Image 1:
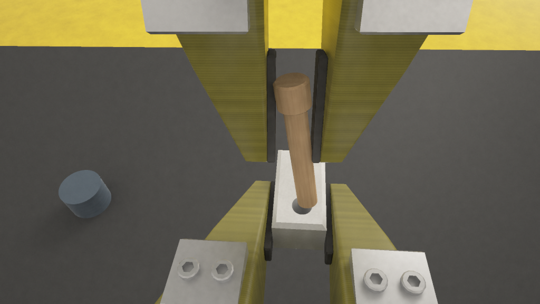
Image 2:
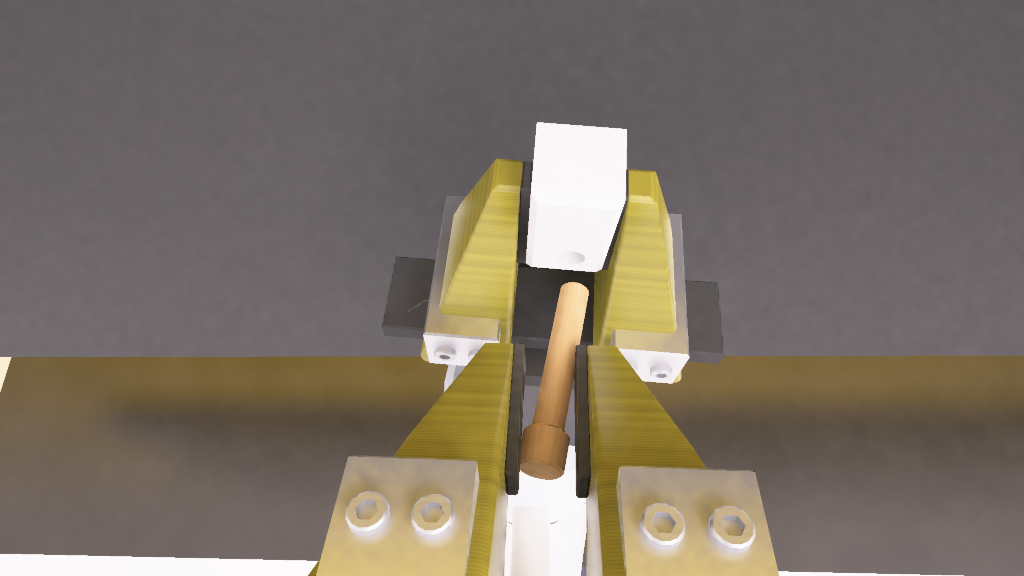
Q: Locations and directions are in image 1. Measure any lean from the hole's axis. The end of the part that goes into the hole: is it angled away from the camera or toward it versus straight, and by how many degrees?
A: Toward the camera, 14°

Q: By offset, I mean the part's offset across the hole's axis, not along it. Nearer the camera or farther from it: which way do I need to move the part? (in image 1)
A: Farther from it.

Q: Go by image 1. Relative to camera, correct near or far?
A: Far

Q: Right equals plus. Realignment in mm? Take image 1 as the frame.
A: -1.6 mm

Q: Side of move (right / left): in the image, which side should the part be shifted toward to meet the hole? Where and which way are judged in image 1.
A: Left

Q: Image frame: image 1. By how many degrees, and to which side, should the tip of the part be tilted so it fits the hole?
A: 8° to the left

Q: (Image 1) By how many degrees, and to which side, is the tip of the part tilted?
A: 8° to the right
